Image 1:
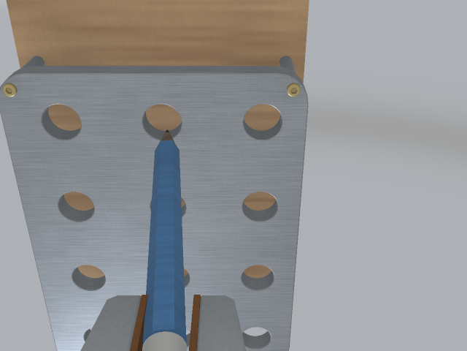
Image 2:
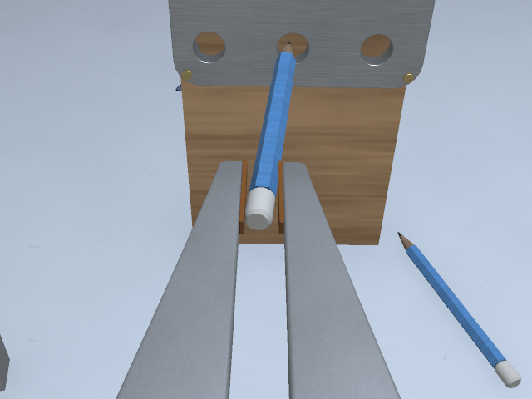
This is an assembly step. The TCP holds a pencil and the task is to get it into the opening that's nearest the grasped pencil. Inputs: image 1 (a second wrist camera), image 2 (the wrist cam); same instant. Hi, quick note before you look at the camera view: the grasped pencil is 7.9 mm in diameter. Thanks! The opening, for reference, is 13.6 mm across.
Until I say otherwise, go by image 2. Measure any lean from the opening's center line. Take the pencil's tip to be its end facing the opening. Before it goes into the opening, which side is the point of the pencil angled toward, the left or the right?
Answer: It's angled toward the right.
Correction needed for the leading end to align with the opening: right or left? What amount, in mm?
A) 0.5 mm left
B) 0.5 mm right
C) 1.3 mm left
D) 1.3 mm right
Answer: D
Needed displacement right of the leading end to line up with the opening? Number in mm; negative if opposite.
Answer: 1.3
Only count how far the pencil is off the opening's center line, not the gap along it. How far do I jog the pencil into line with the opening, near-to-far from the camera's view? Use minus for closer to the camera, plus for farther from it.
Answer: +3.2 mm
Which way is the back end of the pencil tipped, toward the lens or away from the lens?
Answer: Away from the lens
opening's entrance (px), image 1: (162,122)
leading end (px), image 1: (167,130)
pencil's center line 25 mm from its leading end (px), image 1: (166,161)
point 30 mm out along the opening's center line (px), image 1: (150,163)
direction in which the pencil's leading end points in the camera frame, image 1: [-0.10, -0.46, 0.88]
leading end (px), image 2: (289,42)
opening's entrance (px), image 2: (292,49)
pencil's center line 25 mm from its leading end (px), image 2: (284,70)
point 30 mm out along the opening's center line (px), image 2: (295,81)
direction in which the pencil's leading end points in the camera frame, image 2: [0.11, -0.64, 0.76]
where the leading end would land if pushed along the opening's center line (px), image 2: (289,42)
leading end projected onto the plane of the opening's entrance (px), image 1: (167,130)
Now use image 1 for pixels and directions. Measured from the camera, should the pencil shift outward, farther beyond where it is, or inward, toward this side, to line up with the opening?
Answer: Inward
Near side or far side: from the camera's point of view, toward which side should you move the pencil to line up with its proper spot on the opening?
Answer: Near side
